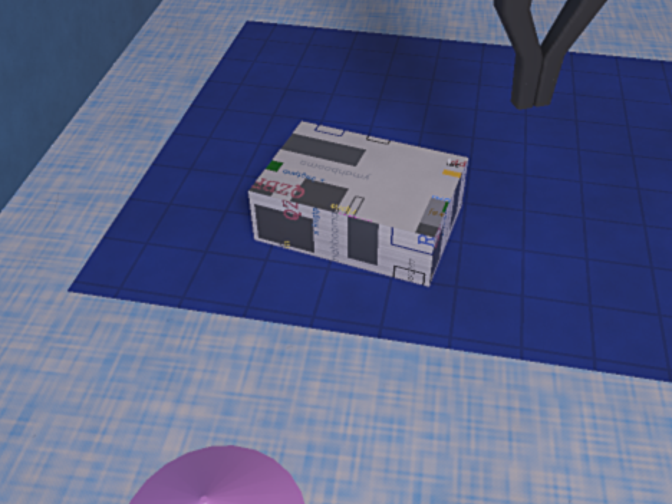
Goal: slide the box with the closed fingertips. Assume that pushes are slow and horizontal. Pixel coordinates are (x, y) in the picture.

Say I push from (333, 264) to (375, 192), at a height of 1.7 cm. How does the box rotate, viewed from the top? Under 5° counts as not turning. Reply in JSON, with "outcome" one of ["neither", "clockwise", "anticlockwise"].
{"outcome": "anticlockwise"}
